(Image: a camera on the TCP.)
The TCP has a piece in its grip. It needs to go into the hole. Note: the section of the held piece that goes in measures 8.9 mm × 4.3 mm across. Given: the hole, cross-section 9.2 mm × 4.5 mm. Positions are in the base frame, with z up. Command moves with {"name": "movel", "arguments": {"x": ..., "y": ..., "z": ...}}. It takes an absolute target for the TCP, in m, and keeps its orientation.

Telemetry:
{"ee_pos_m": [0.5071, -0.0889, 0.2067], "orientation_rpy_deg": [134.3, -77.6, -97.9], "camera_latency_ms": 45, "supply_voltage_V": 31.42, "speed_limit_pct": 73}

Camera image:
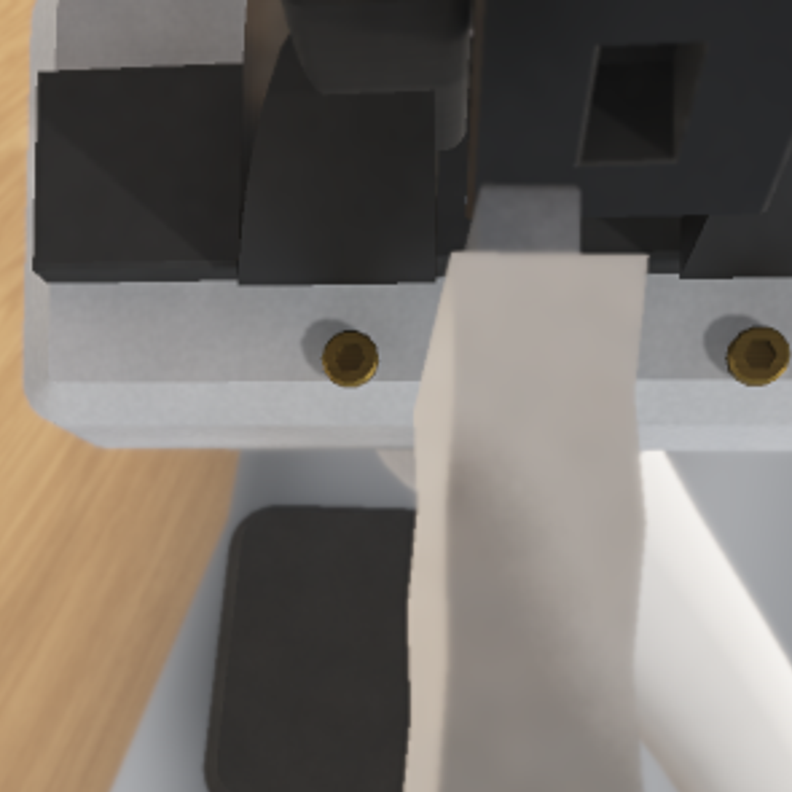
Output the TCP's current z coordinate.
0.2067 m
